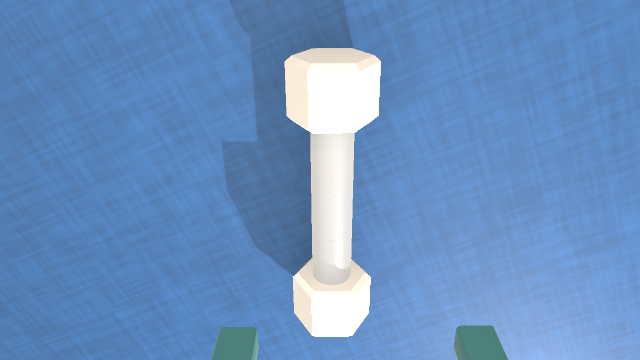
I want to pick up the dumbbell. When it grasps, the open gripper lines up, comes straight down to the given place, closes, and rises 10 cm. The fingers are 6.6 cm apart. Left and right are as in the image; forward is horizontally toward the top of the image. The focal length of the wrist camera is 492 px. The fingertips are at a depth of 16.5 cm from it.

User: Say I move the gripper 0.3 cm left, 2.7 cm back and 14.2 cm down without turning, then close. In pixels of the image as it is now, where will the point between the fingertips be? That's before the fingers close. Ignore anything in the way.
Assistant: (335, 204)

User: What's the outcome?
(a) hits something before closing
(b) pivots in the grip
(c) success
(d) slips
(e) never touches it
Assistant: c

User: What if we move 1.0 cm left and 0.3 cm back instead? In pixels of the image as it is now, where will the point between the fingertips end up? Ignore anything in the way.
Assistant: (327, 345)

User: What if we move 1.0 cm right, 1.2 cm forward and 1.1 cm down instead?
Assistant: (385, 289)

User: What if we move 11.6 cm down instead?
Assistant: (343, 183)

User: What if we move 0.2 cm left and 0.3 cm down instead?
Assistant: (351, 330)
